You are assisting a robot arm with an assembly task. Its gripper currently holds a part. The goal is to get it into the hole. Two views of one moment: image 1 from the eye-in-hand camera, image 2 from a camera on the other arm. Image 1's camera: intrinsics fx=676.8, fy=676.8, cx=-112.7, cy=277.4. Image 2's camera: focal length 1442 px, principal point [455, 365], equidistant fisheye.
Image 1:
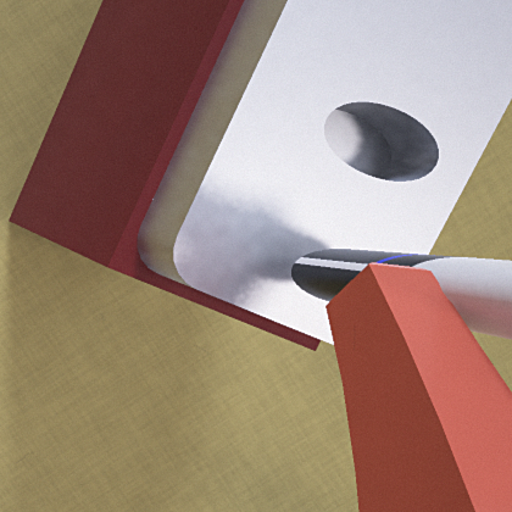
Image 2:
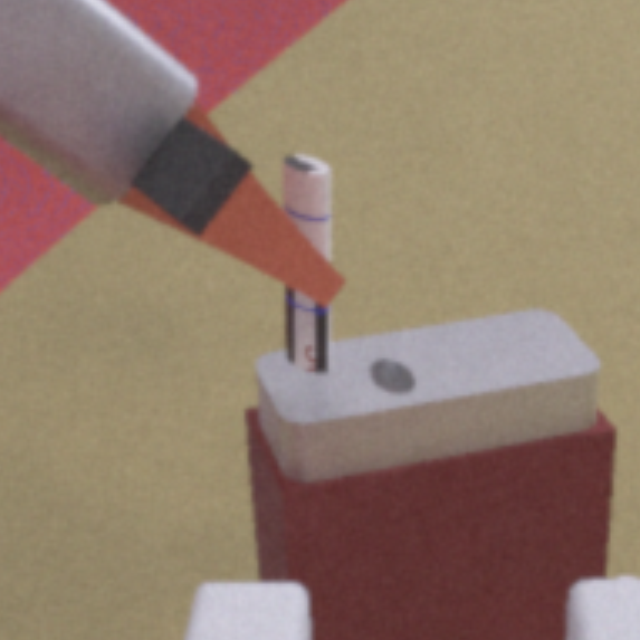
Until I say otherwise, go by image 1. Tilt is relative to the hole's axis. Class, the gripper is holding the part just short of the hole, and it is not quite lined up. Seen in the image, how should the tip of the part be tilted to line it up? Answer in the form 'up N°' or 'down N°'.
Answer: up 4°

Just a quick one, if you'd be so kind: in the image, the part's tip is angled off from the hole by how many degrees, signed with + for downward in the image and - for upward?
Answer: +4°

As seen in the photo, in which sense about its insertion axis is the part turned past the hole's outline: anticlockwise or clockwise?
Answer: anticlockwise

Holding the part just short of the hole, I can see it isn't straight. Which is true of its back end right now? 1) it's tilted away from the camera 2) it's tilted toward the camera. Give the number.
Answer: 2

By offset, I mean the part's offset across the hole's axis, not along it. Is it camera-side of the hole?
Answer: Yes.

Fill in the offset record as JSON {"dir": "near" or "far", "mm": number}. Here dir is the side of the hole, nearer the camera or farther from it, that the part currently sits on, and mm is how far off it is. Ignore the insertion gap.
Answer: {"dir": "near", "mm": 6}

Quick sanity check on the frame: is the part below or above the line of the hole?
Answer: Below

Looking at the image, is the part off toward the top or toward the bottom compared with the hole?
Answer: It's off toward the bottom of the image.

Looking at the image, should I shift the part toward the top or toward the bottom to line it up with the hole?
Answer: Shift it toward the top of the image.
